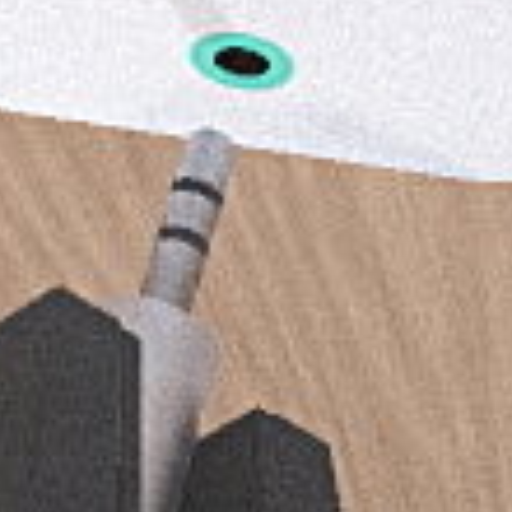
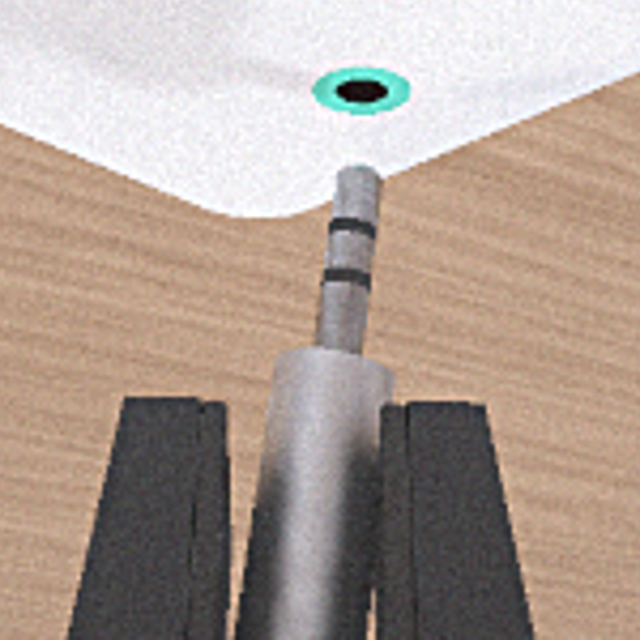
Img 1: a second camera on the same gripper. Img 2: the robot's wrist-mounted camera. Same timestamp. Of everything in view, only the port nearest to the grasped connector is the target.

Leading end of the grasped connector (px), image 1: (213, 138)
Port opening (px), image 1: (241, 61)
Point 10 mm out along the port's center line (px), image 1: (223, 196)
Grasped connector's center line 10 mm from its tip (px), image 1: (173, 273)
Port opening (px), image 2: (361, 90)
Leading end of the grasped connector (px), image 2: (360, 170)
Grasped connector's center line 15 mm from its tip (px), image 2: (333, 384)
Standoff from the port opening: 5.5 mm
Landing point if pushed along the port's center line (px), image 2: (359, 101)
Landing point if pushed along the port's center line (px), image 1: (224, 67)
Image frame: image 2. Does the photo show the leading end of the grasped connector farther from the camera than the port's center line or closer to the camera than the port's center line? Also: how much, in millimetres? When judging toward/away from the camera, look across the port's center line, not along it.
1.6 mm farther
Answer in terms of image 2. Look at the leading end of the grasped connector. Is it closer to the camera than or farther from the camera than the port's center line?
Farther
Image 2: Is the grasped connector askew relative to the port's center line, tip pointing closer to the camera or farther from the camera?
Closer
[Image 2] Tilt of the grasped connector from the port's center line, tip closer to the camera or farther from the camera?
Closer
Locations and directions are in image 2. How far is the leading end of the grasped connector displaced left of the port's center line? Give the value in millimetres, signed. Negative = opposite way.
0.2
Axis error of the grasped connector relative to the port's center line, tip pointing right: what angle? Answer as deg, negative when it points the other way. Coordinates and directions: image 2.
8
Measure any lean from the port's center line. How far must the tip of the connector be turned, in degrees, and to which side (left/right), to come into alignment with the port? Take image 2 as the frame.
8 degrees, left
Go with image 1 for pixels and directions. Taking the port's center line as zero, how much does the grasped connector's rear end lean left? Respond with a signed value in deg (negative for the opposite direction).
7
